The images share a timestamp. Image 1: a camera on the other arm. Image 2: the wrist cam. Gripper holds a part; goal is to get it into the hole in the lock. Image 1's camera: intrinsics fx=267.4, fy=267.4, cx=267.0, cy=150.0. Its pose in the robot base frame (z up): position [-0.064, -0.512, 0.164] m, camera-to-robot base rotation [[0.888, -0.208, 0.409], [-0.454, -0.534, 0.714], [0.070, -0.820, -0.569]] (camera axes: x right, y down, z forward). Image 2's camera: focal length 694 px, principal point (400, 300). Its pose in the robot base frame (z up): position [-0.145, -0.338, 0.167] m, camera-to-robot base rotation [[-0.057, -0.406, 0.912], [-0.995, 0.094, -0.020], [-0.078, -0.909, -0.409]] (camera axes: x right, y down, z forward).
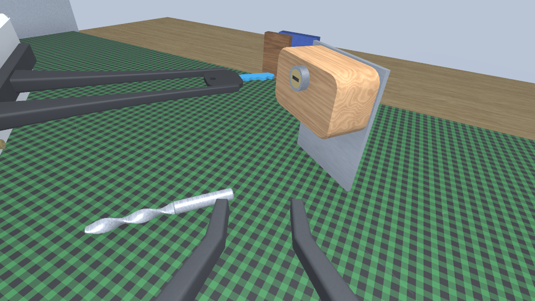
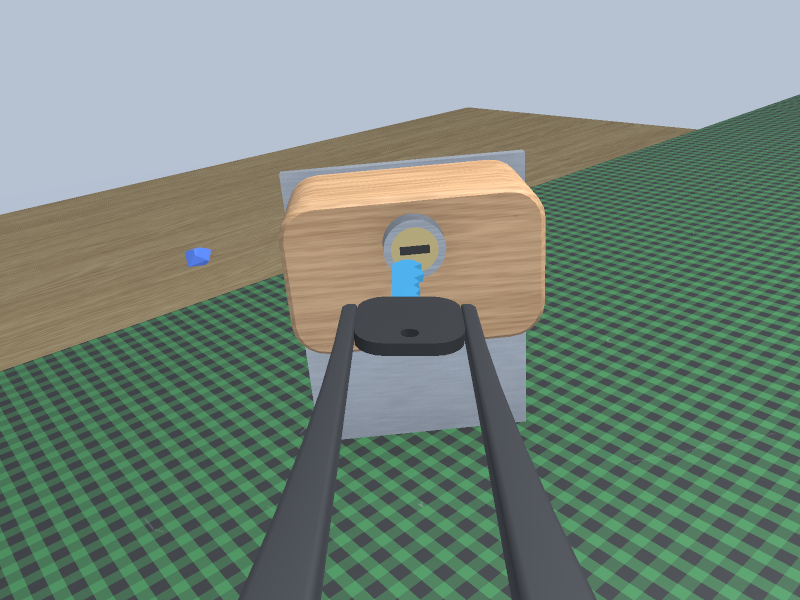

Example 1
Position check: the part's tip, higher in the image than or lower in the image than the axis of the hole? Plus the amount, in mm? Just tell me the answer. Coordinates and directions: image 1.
3.9 mm higher

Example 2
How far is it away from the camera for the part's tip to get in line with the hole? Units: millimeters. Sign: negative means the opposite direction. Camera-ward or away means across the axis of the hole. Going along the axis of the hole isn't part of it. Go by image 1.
-1.8

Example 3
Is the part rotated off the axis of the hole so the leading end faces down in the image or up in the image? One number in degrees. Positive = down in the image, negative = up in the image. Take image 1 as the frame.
1

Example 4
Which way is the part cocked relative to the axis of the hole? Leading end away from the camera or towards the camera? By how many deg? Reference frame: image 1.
3 deg towards

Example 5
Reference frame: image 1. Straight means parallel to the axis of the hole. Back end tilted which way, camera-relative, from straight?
Away from the camera.

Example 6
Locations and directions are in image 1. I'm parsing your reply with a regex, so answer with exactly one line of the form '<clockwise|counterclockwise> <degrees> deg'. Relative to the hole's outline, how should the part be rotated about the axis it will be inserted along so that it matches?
counterclockwise 4 deg

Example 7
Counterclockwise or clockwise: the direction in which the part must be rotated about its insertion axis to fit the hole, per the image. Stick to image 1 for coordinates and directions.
counterclockwise
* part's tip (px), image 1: (273, 75)
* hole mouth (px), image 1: (295, 78)
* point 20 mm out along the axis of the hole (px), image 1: (272, 81)
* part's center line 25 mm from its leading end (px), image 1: (241, 78)
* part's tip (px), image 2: (407, 262)
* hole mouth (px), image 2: (414, 250)
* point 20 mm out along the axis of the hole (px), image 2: (420, 275)
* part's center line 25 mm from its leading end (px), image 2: (408, 300)
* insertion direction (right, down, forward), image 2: [-0.06, -0.41, 0.91]
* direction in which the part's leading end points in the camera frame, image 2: [0.00, -0.41, 0.91]
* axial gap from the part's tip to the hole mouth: 17.5 mm
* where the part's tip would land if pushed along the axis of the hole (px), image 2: (403, 241)
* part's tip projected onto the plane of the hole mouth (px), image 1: (293, 73)
